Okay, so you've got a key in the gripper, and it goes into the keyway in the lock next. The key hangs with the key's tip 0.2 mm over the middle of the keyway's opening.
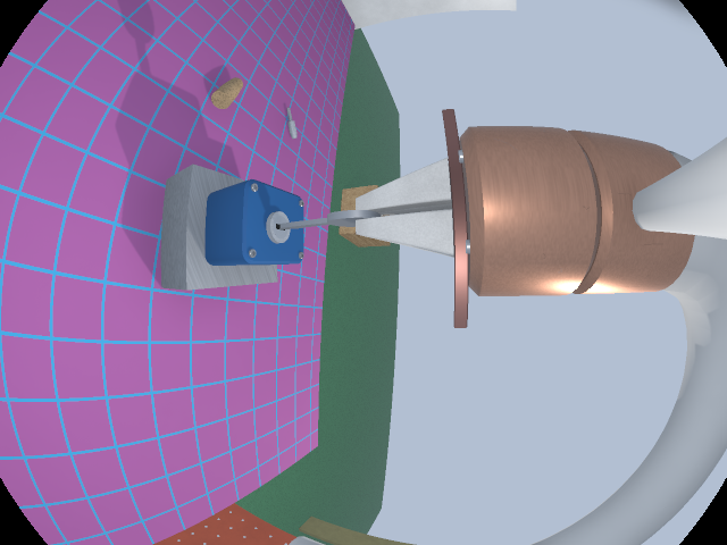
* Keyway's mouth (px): (280,227)
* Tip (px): (280,227)
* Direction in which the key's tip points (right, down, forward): [-0.93, 0.00, 0.36]
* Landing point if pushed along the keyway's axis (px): (280,227)
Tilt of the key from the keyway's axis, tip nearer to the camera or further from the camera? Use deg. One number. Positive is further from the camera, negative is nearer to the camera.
0.1
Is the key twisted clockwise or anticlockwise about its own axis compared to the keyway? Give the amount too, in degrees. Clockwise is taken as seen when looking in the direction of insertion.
Unclear from this view: probably between 11.0° clockwise and 21.0° anticlockwise. I'd look again from closer, or from another side.
